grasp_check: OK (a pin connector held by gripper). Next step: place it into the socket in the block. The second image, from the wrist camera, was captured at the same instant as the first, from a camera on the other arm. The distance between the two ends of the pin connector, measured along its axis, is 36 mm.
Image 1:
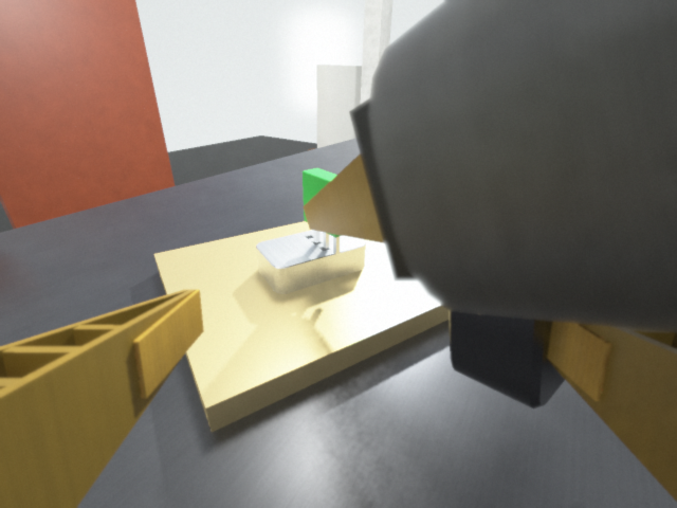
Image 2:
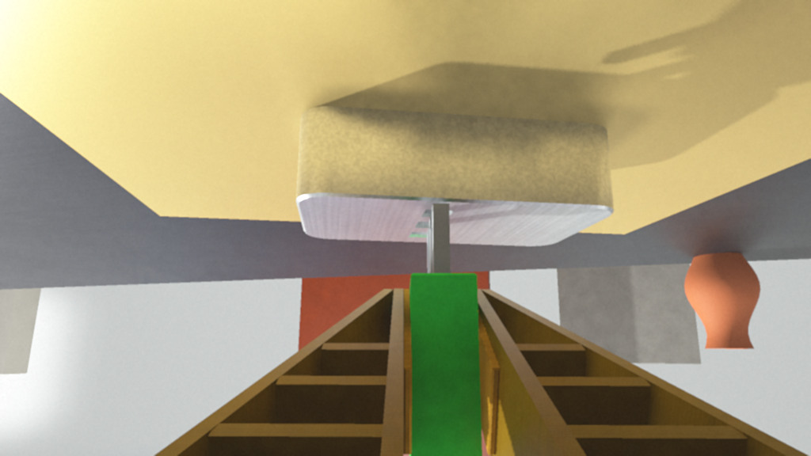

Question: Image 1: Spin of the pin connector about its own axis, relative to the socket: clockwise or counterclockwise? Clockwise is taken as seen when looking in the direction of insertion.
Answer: counterclockwise
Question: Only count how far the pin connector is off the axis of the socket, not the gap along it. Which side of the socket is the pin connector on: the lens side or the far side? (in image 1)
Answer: the lens side
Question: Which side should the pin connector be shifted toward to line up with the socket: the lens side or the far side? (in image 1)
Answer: the far side
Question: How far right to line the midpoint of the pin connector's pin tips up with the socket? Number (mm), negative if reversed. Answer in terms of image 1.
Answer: -5
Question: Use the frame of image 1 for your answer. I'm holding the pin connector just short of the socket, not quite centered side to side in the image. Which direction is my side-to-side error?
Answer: Rightward.
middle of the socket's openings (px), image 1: (317, 242)
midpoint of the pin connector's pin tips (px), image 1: (326, 246)
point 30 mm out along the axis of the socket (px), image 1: (316, 186)
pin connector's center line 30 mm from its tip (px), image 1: (326, 188)
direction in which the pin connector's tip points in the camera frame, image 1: [-0.01, 0.88, 0.47]
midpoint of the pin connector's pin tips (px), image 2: (437, 219)
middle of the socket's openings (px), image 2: (428, 225)
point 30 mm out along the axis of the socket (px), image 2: (429, 397)
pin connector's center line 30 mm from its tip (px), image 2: (439, 411)
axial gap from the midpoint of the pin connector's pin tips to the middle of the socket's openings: 1 mm
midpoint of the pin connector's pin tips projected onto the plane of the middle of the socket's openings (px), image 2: (437, 211)
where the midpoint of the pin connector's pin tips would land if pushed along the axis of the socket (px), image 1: (326, 249)
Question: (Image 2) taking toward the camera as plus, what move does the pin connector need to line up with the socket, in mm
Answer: -9 mm
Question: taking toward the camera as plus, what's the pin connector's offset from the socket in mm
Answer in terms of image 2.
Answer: +9 mm
